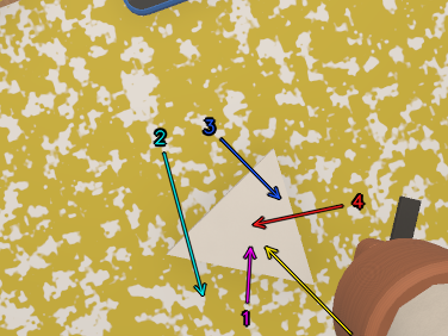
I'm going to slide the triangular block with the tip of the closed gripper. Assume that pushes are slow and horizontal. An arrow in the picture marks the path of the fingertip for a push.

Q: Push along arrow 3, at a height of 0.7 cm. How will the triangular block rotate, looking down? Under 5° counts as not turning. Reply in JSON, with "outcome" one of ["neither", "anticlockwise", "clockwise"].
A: {"outcome": "clockwise"}
